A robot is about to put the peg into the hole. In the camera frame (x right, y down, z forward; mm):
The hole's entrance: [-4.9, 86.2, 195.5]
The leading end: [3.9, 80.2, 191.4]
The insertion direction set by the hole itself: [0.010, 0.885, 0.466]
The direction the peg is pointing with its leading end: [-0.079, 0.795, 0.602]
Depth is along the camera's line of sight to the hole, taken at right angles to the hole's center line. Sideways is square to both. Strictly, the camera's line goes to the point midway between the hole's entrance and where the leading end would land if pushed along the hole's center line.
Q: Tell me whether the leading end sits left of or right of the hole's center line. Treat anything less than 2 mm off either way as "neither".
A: right

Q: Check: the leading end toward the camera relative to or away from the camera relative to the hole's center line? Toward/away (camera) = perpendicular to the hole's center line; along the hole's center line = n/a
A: toward

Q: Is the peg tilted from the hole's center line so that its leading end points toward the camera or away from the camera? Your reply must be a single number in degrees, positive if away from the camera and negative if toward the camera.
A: 9

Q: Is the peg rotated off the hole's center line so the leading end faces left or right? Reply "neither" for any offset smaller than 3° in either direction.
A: left
